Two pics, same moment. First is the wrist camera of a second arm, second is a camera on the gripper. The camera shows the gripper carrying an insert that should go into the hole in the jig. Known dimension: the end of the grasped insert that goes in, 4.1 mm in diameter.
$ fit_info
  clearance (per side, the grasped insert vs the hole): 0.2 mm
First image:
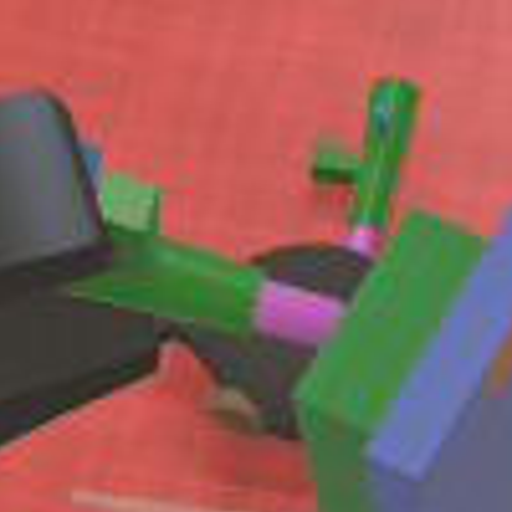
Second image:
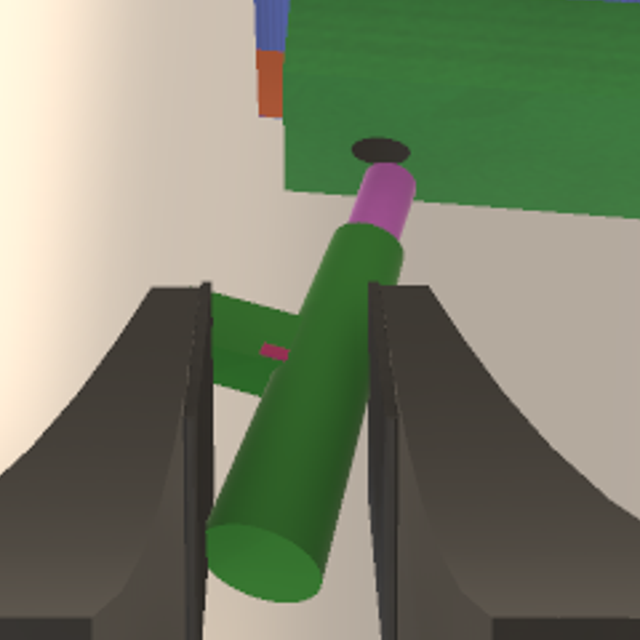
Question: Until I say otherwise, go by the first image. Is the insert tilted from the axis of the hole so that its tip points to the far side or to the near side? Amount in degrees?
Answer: Far side, 17°

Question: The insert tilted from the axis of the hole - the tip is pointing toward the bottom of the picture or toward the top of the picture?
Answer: Up

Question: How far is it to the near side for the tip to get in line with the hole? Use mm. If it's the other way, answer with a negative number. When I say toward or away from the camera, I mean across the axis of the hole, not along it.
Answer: 0.7

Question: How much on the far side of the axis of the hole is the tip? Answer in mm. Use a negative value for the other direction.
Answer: 0.7
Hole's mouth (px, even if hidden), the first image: (368, 330)
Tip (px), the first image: (339, 327)
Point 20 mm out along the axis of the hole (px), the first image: (158, 232)
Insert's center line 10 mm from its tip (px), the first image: (221, 292)
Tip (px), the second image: (391, 180)
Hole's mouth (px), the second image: (380, 151)
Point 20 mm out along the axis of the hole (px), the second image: (363, 401)
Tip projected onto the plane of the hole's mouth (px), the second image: (393, 150)
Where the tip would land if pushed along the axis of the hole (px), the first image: (366, 340)

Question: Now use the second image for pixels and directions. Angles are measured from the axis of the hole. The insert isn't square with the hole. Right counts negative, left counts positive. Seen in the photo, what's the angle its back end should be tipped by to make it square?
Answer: -11°

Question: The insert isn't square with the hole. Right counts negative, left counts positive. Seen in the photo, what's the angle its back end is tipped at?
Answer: 11°
